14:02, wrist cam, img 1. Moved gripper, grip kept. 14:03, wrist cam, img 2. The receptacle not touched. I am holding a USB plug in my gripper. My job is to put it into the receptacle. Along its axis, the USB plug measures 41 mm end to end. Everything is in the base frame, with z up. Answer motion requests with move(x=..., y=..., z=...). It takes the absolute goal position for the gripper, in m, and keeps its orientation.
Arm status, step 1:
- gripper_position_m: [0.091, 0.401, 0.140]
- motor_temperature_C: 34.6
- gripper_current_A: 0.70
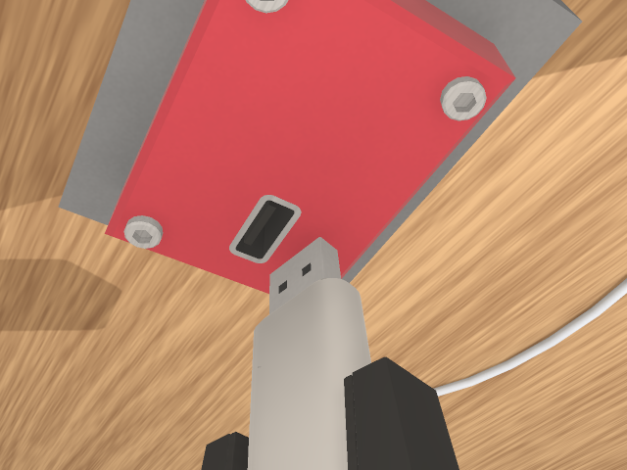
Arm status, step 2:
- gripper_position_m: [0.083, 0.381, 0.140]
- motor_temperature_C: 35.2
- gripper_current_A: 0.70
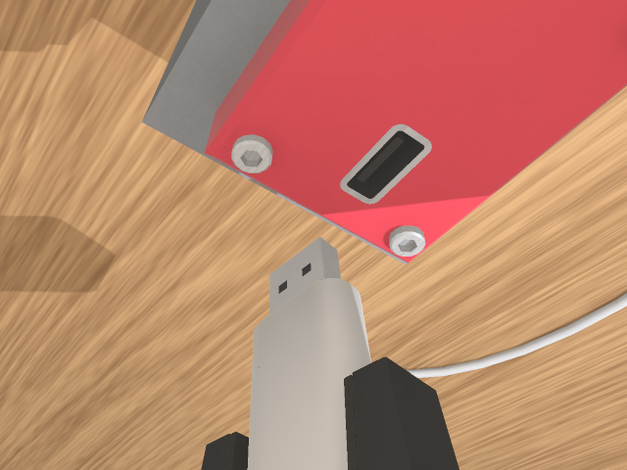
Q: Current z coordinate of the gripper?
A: 0.140 m
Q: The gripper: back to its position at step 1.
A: move(x=0.091, y=0.401, z=0.140)
